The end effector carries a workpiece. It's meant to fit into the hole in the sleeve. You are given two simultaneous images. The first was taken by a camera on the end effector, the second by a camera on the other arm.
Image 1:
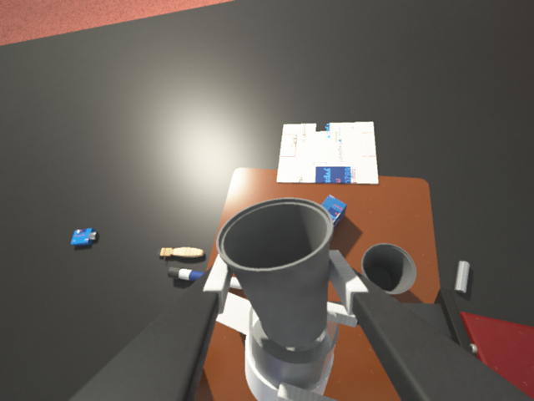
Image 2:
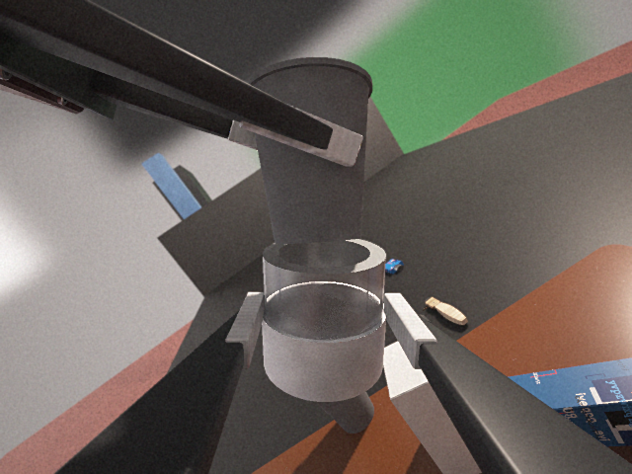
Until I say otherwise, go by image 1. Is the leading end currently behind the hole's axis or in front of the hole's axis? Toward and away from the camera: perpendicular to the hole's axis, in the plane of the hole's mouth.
in front
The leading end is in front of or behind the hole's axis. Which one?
in front
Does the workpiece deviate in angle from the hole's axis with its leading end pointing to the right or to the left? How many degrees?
right, 15°
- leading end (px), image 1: (294, 316)
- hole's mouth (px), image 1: (293, 317)
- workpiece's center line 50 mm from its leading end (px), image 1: (276, 241)
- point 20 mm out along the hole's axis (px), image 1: (297, 291)
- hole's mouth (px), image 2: (323, 251)
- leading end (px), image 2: (317, 240)
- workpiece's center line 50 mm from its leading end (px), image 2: (309, 112)
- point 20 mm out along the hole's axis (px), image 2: (324, 200)
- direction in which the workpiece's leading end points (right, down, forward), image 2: [0.07, 1.00, 0.00]
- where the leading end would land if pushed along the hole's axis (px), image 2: (317, 251)
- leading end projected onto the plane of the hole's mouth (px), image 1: (293, 321)
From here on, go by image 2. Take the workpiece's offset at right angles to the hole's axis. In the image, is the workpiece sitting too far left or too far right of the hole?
Left
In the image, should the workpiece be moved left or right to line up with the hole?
Right
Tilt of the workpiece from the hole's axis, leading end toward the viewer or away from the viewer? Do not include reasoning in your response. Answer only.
toward
